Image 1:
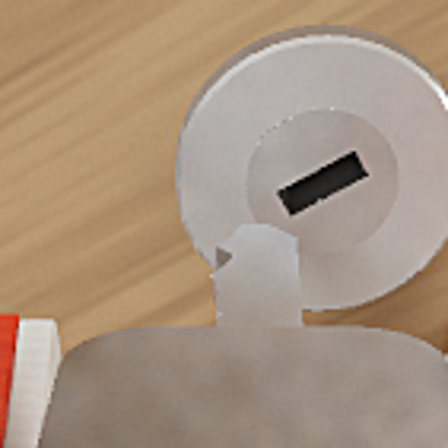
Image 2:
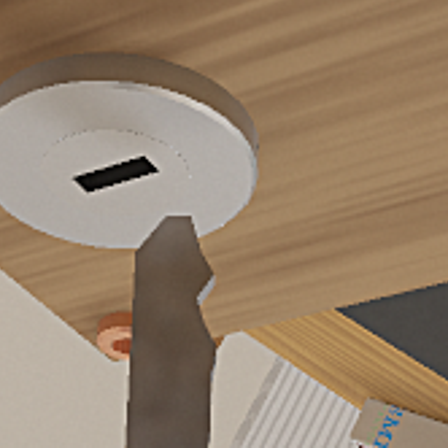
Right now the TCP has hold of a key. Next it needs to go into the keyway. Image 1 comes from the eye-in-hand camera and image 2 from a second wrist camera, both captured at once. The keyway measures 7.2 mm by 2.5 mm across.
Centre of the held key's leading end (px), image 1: (254, 234)
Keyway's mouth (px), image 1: (322, 183)
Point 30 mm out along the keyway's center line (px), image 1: (358, 364)
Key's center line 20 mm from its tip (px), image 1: (254, 342)
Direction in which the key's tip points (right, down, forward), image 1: [0.00, -0.52, 0.86]
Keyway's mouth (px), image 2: (115, 174)
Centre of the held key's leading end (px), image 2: (178, 221)
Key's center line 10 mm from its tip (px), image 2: (175, 348)
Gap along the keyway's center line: 5.4 mm
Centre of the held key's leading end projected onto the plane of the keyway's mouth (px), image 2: (182, 162)
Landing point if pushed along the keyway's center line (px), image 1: (251, 207)

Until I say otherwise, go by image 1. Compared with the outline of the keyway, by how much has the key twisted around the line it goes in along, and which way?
Clockwise, 29.3°.

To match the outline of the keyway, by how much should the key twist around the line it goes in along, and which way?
Anticlockwise, 29.3°.

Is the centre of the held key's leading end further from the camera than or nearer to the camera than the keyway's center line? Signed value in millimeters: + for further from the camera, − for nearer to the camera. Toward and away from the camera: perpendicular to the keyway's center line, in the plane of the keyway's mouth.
1.1

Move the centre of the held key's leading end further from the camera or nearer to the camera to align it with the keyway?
Nearer

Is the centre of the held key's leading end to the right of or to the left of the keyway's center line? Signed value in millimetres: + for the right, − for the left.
-6.0

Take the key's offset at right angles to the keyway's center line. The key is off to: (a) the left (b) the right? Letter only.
a

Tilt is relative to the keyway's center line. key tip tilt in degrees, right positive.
1.6

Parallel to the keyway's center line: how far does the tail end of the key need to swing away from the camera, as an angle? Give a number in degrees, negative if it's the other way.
3.6

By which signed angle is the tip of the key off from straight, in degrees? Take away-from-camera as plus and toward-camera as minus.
+3.6°

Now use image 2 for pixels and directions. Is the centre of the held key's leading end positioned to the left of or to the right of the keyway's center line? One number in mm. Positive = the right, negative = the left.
5.5

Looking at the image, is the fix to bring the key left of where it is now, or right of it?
The fix is to bring it left.
